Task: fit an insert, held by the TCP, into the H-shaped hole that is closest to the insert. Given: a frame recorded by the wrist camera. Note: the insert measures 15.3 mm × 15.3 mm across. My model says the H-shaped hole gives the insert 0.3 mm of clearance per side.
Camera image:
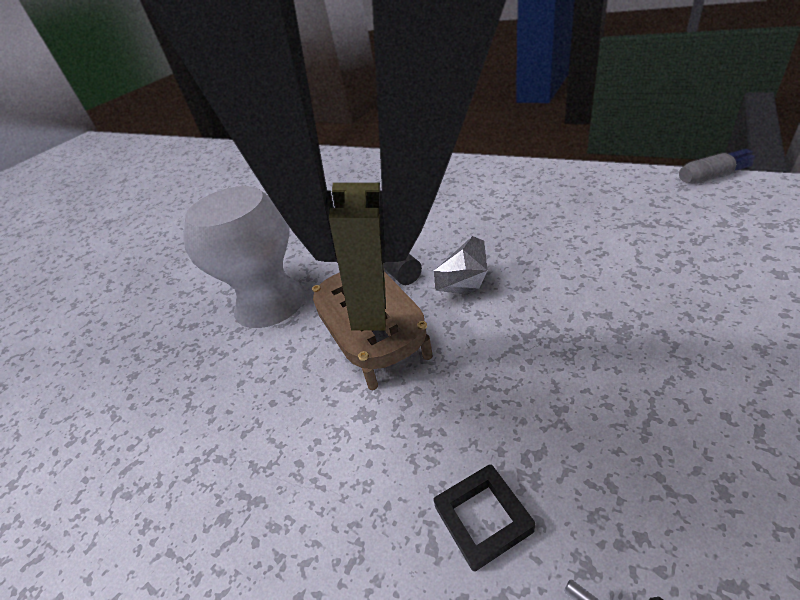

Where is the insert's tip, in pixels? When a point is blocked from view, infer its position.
(368, 315)
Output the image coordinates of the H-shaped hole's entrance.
(378, 328)
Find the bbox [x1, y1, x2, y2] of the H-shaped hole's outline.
[358, 313, 400, 344]
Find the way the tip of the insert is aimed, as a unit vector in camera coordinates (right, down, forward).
[0.00, 0.52, 0.85]
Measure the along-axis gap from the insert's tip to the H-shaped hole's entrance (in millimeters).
10.1 mm
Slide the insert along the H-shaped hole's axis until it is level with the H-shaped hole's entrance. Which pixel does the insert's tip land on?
(373, 331)
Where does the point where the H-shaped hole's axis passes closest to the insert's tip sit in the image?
(374, 312)
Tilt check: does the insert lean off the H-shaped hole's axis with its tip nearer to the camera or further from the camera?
Further
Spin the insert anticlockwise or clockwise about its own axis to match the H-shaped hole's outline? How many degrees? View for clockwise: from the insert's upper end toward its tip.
Anticlockwise, 30.6°
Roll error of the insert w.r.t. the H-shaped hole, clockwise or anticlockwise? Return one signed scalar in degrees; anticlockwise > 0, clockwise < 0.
-30.6
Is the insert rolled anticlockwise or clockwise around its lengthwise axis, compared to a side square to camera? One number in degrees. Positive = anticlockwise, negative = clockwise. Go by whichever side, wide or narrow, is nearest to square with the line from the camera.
-8.0
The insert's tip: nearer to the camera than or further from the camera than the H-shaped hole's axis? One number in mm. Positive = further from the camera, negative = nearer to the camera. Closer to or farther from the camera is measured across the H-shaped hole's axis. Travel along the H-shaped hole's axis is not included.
-0.9
